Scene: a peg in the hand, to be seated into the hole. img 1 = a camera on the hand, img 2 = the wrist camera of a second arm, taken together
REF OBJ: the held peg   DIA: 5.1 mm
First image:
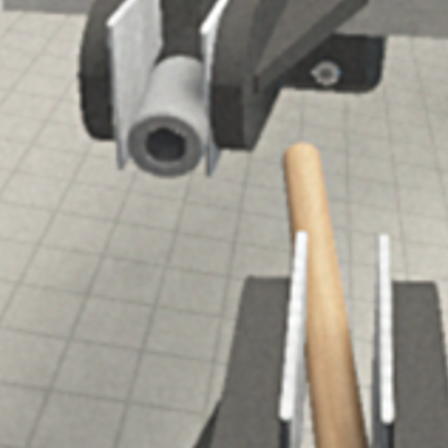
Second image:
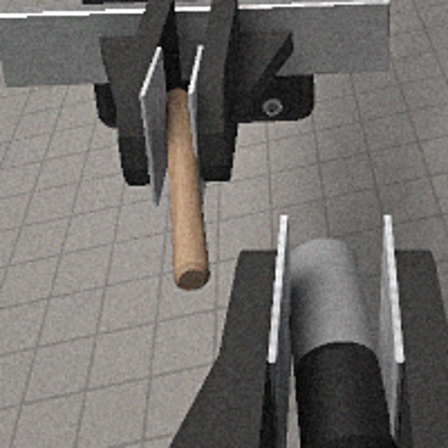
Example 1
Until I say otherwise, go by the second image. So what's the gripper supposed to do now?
Swing the peg's rear end 5.6 degrees right and 5.4 degrees toward the camera, pivoting on its leading end. Shift the peg 18.1 mm right and 1.3 mm toward the camera. Then push it straight in.
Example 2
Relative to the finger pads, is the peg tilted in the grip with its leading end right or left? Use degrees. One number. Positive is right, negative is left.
8.3
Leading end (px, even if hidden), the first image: (300, 156)
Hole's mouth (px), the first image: (165, 146)
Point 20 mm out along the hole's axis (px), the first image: (139, 233)
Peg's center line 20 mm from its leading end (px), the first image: (314, 256)
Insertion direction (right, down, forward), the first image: [-0.04, -0.39, 0.92]
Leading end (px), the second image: (192, 279)
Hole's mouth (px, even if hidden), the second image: (320, 264)
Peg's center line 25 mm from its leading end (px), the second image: (184, 180)
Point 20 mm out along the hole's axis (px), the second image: (307, 174)
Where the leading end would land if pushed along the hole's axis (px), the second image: (192, 281)
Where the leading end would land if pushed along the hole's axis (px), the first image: (300, 154)
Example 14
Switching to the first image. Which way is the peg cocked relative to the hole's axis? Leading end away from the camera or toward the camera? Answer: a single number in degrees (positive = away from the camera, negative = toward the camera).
-4.4
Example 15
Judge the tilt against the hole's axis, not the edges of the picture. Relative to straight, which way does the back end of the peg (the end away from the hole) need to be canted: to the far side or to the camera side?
Camera side
